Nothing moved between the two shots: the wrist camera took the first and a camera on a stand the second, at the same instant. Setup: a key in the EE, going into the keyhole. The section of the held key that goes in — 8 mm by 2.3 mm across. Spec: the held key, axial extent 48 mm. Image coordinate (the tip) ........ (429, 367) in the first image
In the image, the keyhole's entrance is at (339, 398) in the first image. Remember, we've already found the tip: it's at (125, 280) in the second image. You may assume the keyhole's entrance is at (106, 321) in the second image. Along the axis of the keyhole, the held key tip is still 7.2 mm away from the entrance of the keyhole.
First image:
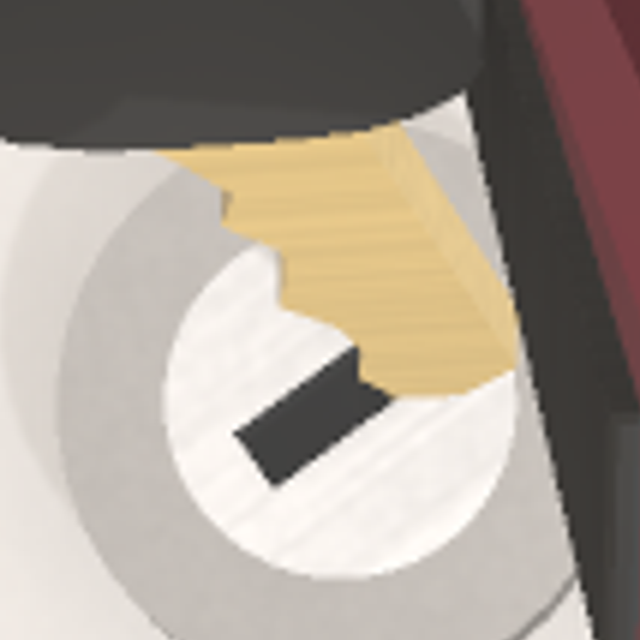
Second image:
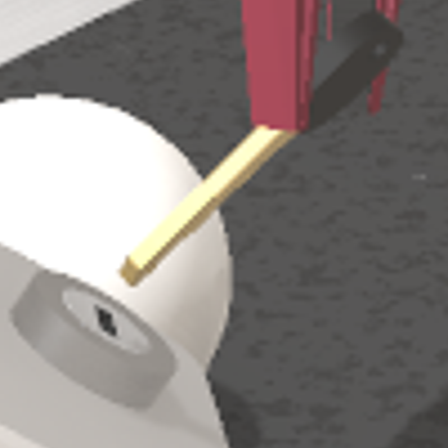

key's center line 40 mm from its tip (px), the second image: (345, 66)
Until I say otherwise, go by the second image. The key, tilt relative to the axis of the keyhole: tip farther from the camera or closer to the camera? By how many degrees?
closer, 7.6°
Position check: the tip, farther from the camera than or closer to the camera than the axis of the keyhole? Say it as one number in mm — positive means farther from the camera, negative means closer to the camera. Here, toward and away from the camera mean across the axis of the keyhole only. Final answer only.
-3.6
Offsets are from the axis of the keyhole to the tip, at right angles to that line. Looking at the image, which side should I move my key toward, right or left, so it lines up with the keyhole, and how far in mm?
Right, 1.0 mm
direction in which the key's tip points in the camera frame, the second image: [-0.71, 0.70, 0.09]
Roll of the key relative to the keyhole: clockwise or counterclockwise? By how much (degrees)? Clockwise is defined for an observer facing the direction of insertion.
clockwise, 35.1°
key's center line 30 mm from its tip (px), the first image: (226, 89)
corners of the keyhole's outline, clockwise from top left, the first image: (233, 433), (404, 307), (446, 363), (274, 490)
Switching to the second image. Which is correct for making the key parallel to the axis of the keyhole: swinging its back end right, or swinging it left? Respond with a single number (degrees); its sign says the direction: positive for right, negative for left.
-11.1
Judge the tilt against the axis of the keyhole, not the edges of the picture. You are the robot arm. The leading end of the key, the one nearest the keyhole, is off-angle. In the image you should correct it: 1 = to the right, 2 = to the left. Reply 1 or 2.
1
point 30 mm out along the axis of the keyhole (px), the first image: (291, 267)
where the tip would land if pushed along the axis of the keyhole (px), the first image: (434, 394)
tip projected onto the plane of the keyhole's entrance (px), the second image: (95, 324)
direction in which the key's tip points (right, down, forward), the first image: [0.26, 0.45, 0.85]
